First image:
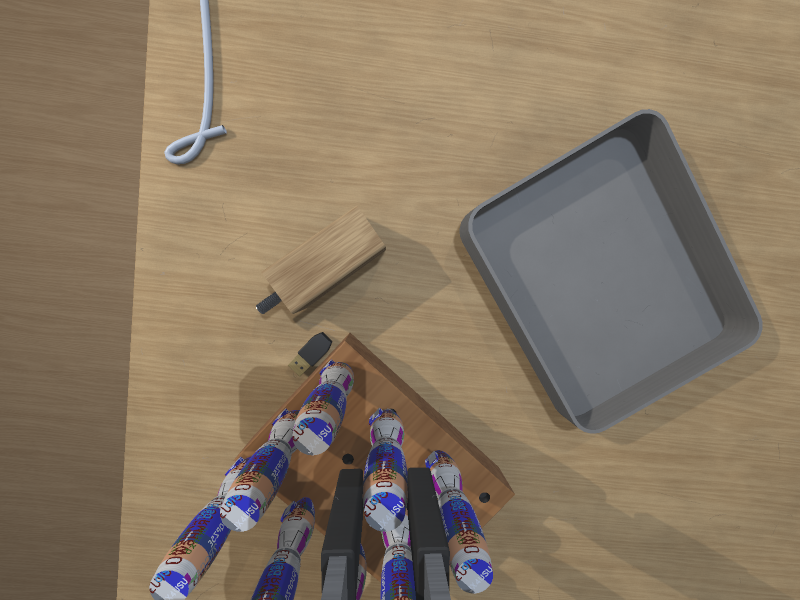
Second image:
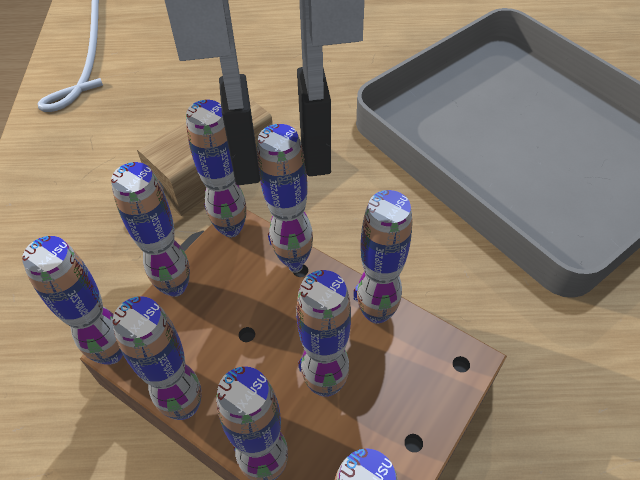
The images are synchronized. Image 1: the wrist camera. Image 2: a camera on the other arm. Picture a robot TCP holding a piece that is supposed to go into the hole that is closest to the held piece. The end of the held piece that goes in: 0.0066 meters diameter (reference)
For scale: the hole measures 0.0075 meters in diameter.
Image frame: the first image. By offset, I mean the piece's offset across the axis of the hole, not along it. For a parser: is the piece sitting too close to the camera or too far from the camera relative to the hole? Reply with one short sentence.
It is too close to the camera.
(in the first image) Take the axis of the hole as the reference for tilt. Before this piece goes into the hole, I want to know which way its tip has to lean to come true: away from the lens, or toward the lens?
Toward the lens
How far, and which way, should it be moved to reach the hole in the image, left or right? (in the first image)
2 mm right
